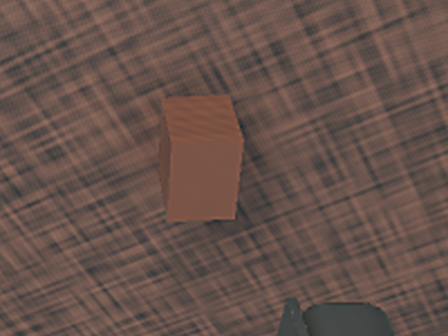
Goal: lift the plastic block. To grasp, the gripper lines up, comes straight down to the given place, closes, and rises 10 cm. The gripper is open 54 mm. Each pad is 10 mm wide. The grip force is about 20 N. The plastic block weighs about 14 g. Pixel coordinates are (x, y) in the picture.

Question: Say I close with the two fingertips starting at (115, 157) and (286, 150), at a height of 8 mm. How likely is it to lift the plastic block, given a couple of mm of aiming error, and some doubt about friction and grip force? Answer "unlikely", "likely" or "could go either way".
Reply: likely
